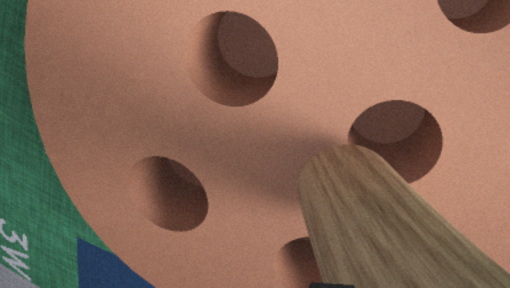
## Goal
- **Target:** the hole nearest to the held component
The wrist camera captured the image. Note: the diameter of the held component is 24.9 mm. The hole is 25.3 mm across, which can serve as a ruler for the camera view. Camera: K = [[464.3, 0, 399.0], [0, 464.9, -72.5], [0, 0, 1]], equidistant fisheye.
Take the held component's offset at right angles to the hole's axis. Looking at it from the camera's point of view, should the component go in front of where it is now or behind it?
front

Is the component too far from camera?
Yes

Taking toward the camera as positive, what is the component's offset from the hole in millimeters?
-9.1 mm

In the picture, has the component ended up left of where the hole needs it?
Yes

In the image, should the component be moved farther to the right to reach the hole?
Yes

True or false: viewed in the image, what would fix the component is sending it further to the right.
True

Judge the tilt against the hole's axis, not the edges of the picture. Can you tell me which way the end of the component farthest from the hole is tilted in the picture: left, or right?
Right

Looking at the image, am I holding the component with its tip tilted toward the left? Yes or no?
Yes

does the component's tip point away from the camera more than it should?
yes
